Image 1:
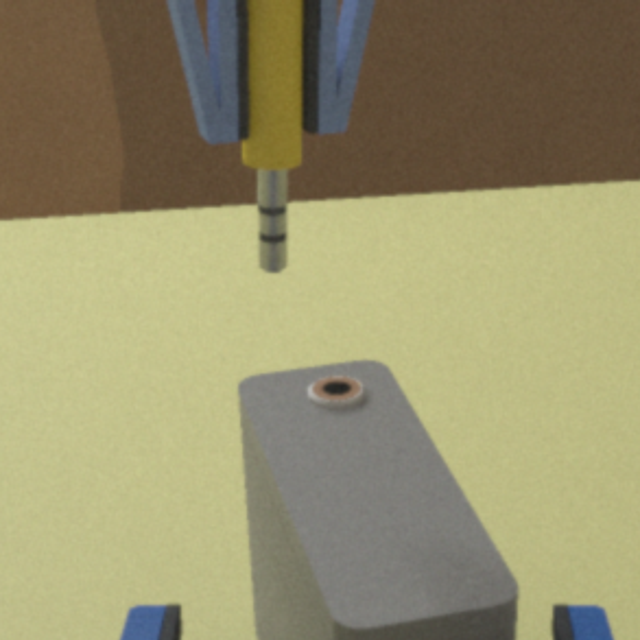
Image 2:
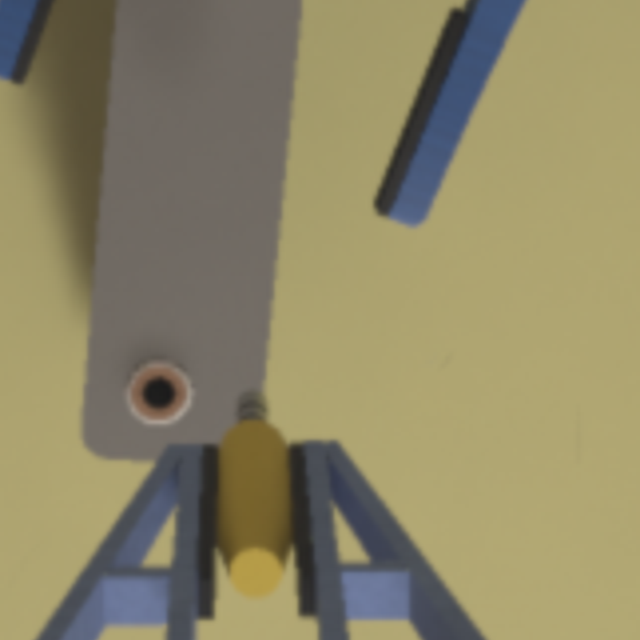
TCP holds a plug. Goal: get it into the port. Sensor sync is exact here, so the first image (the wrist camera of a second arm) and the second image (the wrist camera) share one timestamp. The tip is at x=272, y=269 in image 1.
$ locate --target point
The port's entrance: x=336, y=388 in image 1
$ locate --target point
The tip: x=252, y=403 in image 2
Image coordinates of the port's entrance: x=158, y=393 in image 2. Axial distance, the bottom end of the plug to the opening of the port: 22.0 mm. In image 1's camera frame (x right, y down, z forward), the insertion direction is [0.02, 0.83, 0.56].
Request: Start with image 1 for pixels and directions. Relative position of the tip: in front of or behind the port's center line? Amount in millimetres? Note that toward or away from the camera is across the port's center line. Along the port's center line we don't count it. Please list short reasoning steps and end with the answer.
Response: Image 1: tip at x=272, y=269, port at x=336, y=388
Image 2: tip at x=252, y=403, port at x=158, y=393
Let g be the gap along the axis, d the offset away from image 1's camera, and s the offset to the right in image 1
s ≈ -7.8 mm
In image 1 it looks 15.1 mm out along the axis: 0.88 g + 0.48 d + 0.01 s = 15.1
In image 2 it looks 1.7 mm out along the axis: 0.31 g + 0.9 d - 0.32 s = 1.7
Solving: g = 21.8 mm, d = -8.4 mm
Answer: In front, 8.4 mm
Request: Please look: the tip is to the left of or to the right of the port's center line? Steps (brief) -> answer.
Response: Tip at x=272, y=269, port at x=336, y=388
Gap along the axis ≈ 22.0 mm
Pushed straight in, it lands at x=281, y=421
Its miss has a component of 56.9 px to the left
Scale that way ≈ 7.34 px/mm
Offset = 56.9 / 7.34 = 7.8 mm
Answer: Left
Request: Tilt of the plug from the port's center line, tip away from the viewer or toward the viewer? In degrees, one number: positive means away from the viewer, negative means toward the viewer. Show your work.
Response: Tip at x=272, y=269
30 mm back along its center line: x=271, y=25
If it were straight, that would be at x=260, y=29
The difference has a component of 3.8 px away from the viewer
At about 2.51 px/mm, that's 3.8 / 2.51 = 1.5 mm
Its rear end leans asin(1.5 / 30) = 3° that way, so its tip points toward the viewer
Answer: -3
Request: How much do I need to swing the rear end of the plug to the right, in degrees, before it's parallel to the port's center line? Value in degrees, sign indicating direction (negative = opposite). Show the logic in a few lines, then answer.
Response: Tip at x=272, y=269
30 mm back along its center line: x=271, y=25
If it were straight, that would be at x=260, y=29
The difference has a component of 11.4 px to the right
At about 8.67 px/mm, that's 11.4 / 8.67 = 1.3 mm
Its rear end leans asin(1.3 / 30) = 2° that way, so its tip points to the left
Answer: -2
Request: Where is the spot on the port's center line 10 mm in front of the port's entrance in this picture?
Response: x=334, y=323
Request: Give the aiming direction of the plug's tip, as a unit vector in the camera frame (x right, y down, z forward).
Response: [-0.03, 0.86, 0.52]
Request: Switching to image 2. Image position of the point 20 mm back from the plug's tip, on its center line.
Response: x=253, y=475
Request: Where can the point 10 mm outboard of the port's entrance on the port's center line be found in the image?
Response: x=160, y=420
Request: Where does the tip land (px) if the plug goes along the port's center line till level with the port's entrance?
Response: x=240, y=345
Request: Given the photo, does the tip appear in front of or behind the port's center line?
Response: In front
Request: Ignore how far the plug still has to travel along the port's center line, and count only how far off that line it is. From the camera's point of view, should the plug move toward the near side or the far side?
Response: Toward the far side.
